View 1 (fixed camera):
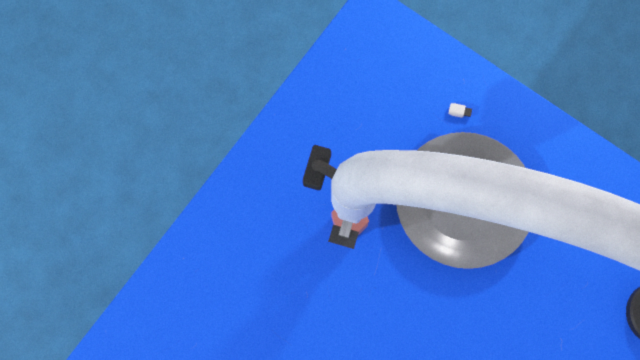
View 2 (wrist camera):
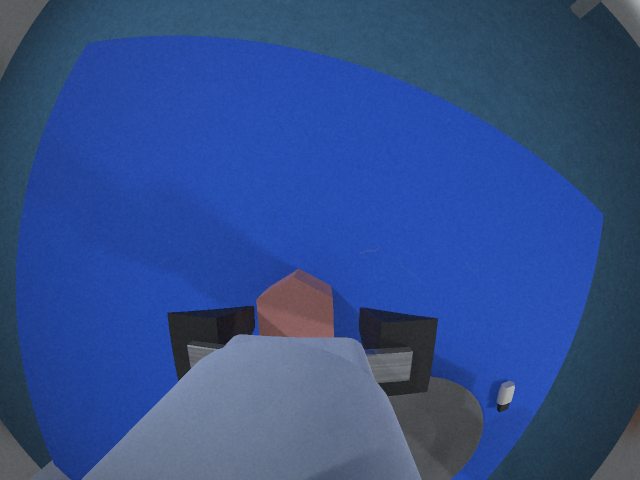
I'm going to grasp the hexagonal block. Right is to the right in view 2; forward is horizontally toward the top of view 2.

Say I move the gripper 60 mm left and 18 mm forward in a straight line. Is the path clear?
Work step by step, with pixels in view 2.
Path of the gripper's tip: (306, 318) to (213, 288)
Height above the table: 36 mm to 36 mm
After 18 mm, a finger hits the hexagonal block at (332, 325).
Answer: No.
